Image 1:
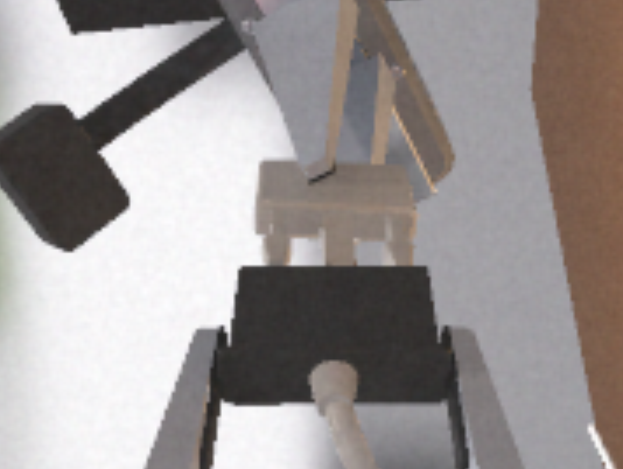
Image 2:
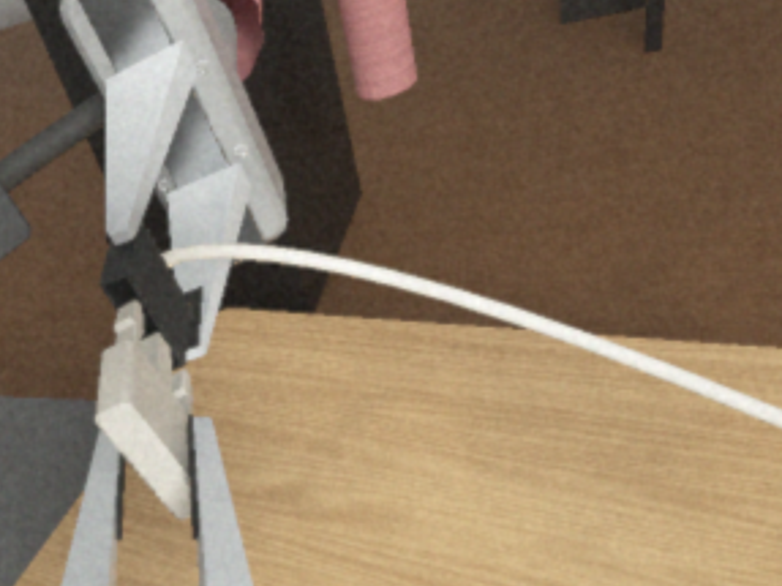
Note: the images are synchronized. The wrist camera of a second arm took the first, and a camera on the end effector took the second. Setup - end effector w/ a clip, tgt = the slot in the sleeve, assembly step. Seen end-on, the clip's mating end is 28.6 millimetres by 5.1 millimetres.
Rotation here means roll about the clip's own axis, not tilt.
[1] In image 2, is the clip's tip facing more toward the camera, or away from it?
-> away
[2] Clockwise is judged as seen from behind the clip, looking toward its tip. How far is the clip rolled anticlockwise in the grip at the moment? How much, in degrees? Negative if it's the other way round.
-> 31
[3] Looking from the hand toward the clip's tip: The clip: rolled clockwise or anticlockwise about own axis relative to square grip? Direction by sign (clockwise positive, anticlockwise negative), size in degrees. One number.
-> -31
